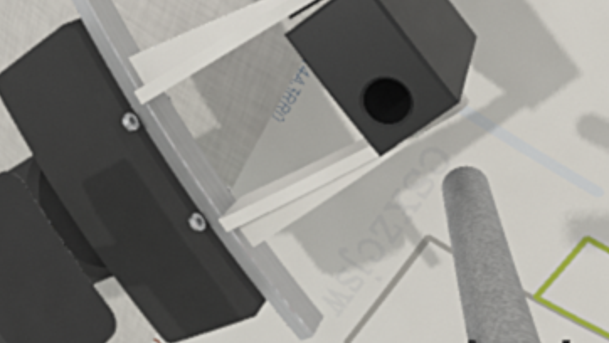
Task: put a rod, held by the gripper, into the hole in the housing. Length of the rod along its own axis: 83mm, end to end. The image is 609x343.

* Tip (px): (465, 187)
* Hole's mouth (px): (386, 102)
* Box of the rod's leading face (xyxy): [441, 166, 488, 207]
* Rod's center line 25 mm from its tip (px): (478, 240)
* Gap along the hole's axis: 3.1 mm
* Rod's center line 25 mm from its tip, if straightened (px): (456, 239)
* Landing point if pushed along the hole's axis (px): (466, 181)
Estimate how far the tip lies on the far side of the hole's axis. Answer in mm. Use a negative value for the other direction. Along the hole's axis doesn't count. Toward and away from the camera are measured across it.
11.8
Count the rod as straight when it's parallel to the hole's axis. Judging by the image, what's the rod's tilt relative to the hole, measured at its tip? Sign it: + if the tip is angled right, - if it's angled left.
-9.2°
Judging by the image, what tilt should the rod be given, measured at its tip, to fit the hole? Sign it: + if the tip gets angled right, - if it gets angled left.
9.2°
